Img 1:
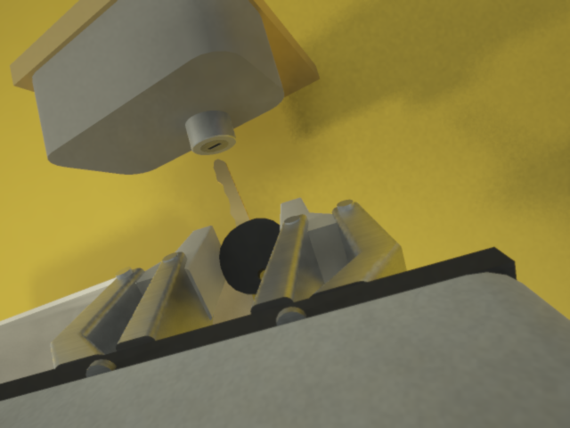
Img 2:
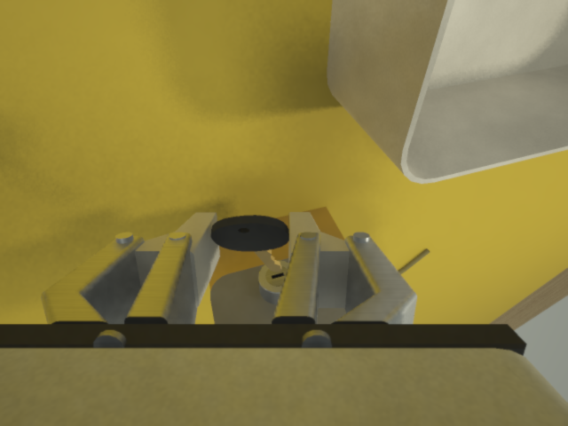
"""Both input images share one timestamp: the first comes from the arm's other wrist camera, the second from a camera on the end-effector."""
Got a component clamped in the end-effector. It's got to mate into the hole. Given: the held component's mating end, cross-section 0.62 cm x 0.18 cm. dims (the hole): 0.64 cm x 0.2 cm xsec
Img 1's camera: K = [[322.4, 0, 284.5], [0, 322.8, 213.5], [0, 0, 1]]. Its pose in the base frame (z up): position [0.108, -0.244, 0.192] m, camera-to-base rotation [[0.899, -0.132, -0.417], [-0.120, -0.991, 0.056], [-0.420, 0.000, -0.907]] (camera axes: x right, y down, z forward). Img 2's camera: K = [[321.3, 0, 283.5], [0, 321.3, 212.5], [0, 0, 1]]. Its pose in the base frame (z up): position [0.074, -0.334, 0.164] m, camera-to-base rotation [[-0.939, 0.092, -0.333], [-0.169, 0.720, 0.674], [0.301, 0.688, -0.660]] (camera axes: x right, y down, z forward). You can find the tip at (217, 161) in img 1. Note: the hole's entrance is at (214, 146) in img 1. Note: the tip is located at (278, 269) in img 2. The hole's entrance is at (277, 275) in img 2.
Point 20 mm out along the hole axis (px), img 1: (226, 190)
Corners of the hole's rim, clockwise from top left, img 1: (207, 148), (219, 142), (221, 143), (210, 149)
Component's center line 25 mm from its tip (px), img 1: (236, 208)
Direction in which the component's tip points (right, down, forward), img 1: [-0.40, -0.80, 0.45]
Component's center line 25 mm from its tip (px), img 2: (265, 253)
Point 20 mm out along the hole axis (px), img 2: (277, 251)
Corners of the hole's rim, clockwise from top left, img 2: (271, 275), (283, 272), (284, 275), (272, 279)
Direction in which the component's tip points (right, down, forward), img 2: [0.19, 0.42, 0.89]
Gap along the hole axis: 7.0 mm
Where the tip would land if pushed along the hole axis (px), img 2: (278, 277)
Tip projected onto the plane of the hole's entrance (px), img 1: (212, 145)
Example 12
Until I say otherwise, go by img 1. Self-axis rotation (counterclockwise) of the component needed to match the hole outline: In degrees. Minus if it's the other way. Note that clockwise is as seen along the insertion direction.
+18
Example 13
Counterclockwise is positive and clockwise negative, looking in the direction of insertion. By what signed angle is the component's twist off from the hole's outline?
-18°
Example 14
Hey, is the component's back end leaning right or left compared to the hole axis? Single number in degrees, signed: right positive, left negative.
+6
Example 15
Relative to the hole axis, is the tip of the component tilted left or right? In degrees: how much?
6° left
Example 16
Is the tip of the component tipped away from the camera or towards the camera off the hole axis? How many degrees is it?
21° away
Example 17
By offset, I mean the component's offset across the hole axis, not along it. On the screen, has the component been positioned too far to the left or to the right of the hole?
It has been positioned too far to the left.
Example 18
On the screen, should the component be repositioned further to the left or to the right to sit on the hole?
It should be repositioned further to the right.
